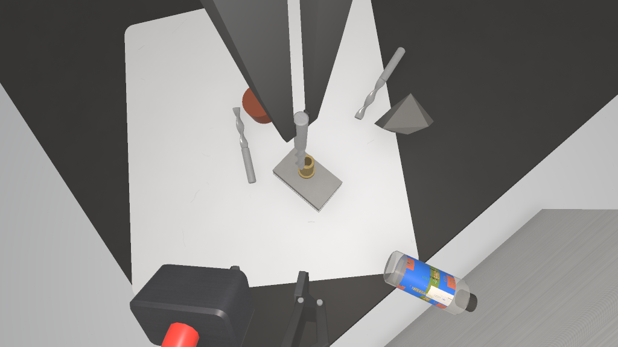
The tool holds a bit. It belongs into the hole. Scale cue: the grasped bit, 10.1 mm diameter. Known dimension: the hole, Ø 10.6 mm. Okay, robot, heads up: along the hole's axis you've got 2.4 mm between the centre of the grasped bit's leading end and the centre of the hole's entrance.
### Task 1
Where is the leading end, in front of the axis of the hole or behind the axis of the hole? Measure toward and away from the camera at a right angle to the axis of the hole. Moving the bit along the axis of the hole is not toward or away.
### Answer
in front

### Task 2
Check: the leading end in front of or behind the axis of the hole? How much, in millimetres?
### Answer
in front, 5.7 mm

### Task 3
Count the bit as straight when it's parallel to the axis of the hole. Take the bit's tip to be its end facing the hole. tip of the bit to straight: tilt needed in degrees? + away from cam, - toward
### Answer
-3°

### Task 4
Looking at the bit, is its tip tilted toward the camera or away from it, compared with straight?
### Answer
away

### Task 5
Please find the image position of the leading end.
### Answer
(299, 165)

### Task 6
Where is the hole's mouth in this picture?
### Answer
(306, 161)

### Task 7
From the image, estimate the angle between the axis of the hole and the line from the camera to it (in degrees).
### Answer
21°

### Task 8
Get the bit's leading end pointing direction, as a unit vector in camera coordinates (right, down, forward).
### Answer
[-0.04, 0.24, 0.97]

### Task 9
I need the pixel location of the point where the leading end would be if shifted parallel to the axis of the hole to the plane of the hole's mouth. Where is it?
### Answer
(299, 166)
